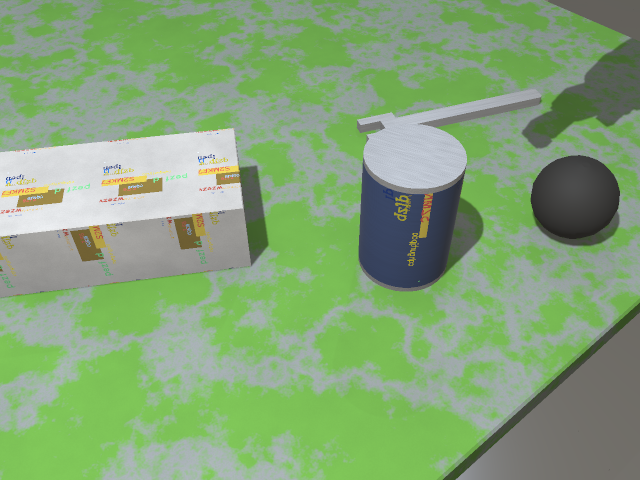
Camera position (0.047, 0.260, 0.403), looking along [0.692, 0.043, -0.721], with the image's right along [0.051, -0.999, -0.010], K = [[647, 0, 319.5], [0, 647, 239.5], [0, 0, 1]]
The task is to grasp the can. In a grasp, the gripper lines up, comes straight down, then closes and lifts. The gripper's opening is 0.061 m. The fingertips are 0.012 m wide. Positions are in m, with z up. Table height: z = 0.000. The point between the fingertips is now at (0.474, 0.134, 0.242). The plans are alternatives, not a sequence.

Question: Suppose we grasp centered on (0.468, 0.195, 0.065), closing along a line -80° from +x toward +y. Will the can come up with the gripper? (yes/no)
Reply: no

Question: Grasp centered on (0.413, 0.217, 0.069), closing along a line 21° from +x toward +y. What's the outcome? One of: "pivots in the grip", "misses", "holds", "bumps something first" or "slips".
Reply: bumps something first
